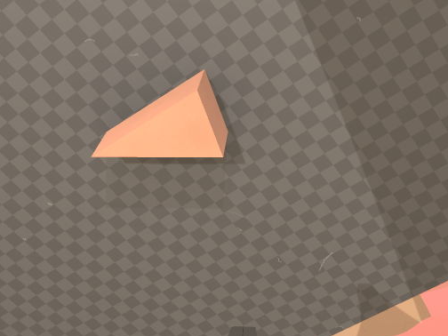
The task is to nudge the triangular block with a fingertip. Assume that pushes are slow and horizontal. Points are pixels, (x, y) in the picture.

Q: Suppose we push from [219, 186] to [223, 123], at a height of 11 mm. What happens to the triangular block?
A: It slides, and turns counterclockwise by about 25° (seen from above).

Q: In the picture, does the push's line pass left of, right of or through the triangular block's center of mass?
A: Right of it

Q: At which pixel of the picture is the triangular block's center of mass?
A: [174, 123]

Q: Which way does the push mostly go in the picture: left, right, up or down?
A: up
